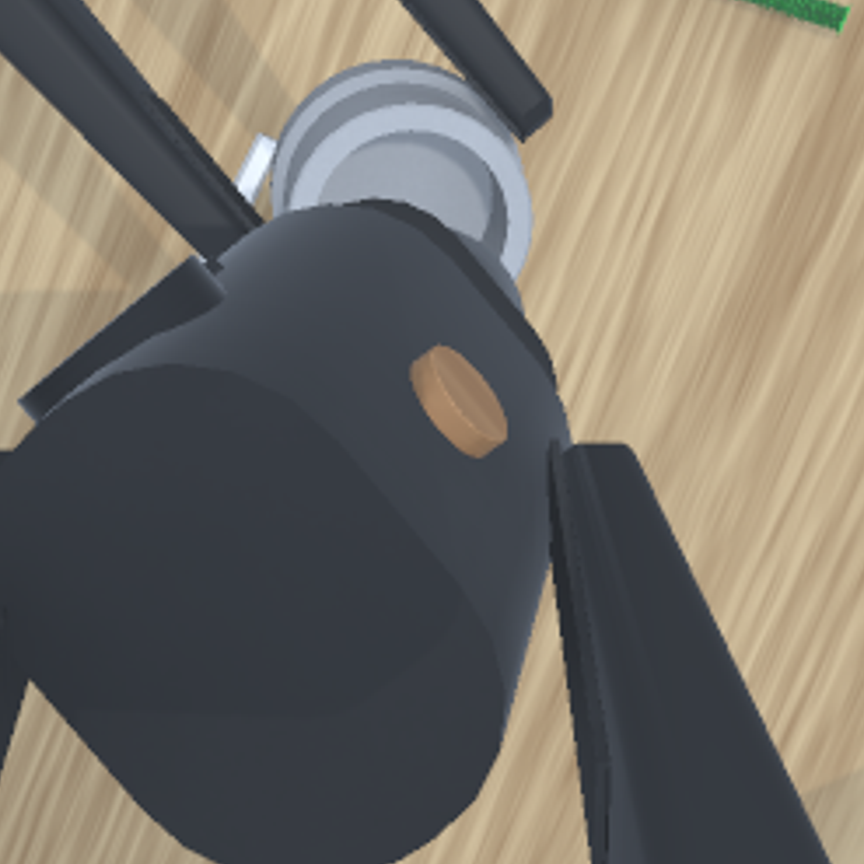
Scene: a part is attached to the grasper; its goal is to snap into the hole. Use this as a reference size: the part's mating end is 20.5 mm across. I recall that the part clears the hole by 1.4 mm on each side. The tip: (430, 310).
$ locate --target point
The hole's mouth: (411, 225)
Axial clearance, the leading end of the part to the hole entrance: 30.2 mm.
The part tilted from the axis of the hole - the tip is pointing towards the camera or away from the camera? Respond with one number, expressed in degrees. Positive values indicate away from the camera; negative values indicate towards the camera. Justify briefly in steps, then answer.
Tip at (430, 310)
50 mm back along its center line: (311, 507)
If it were straight, that would be at (506, 517)
The difference has a component of 65.4 px towards the camera
At about 12.23 px/mm, that's 65.4 / 12.23 = 5.3 mm
Its tail end leans asin(5.3 / 50) = 6° that way, so its tip points away from the camera
Answer: 6
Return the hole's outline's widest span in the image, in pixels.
195 px
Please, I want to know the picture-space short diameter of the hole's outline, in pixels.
186 px
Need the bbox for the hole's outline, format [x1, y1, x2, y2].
[313, 130, 507, 318]
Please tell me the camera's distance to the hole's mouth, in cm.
20.9 cm
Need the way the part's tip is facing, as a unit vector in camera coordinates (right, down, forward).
[0.20, -0.22, 0.96]
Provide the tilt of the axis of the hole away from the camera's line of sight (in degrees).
16°
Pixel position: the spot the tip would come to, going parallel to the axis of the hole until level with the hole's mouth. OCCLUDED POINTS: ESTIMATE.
(402, 232)
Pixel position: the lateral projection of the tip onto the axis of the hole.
(441, 303)
